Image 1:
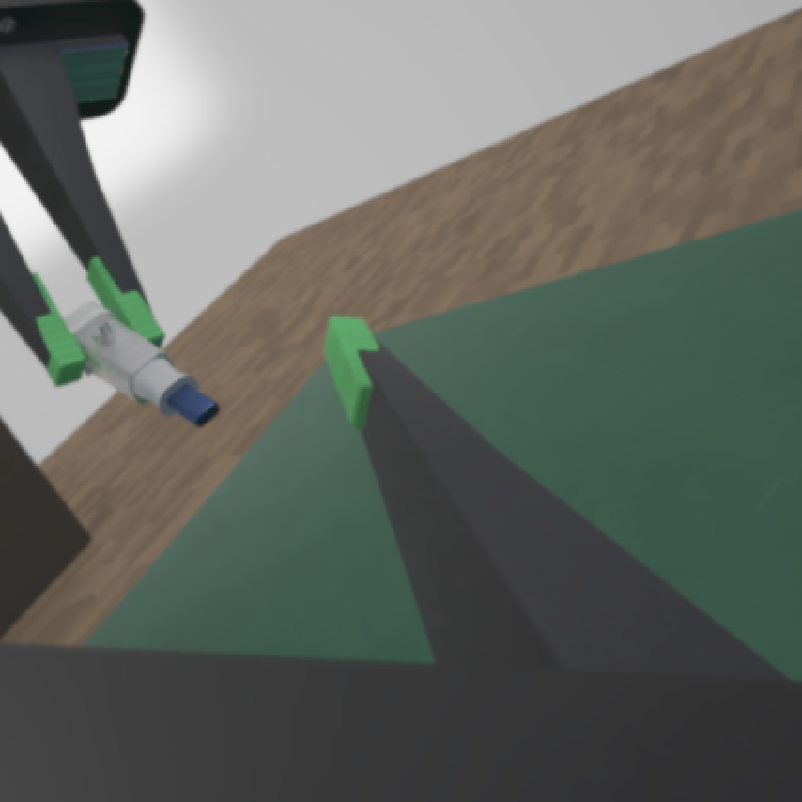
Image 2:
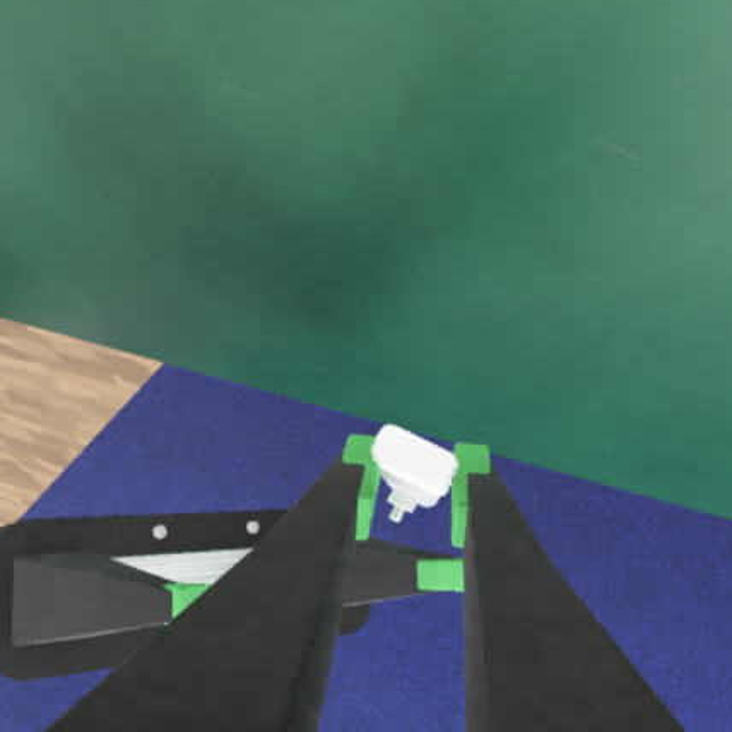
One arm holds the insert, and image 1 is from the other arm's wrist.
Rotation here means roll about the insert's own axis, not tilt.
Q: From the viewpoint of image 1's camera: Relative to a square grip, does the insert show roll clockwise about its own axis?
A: no
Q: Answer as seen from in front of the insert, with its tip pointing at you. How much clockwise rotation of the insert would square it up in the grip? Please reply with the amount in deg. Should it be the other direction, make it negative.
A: 22
